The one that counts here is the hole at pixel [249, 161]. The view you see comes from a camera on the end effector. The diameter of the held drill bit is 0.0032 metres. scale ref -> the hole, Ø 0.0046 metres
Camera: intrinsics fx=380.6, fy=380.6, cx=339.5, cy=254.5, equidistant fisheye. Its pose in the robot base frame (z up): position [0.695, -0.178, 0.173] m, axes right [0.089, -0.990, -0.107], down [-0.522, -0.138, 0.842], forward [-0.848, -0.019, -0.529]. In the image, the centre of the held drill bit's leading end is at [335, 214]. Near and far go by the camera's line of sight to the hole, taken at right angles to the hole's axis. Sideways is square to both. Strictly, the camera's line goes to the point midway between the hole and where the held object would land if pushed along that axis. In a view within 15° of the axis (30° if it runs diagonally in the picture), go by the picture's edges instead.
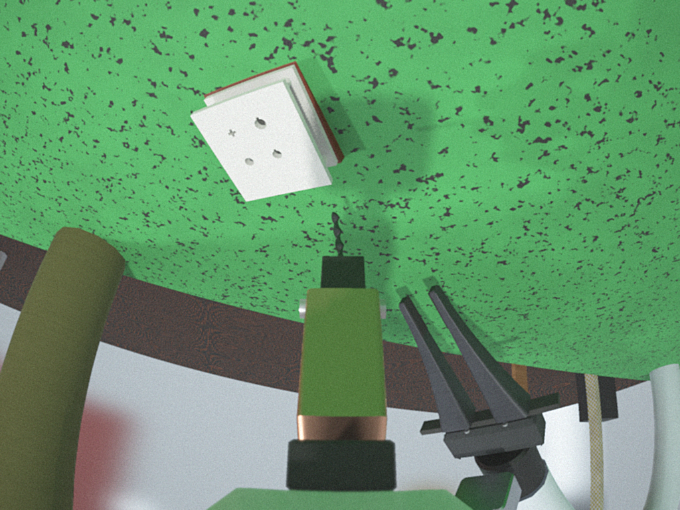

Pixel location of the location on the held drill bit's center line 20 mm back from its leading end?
[340, 249]

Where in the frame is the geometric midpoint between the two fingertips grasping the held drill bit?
[343, 276]

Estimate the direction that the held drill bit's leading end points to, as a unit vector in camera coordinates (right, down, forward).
[-0.10, -0.69, 0.72]

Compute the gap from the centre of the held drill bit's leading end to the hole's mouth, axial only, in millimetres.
29.2 mm

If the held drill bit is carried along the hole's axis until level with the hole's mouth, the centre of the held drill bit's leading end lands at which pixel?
[345, 167]

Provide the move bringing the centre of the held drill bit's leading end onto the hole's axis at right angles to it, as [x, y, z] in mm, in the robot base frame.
[-5.5, 44.5, -1.9]

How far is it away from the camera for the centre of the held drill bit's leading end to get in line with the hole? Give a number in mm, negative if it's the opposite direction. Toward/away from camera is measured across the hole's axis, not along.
16.8

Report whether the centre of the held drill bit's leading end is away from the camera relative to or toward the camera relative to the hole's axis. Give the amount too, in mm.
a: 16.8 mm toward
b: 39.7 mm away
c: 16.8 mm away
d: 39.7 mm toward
a

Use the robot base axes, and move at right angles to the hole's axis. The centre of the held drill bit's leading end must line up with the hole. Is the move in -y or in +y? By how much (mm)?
+y, 44.5 mm

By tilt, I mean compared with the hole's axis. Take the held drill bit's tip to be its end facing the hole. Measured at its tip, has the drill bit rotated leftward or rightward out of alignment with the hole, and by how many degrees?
Leftward, 11°

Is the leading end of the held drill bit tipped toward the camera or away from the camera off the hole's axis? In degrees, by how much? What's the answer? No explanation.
away, 12°

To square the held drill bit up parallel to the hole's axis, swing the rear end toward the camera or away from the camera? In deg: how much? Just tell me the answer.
away, 12°
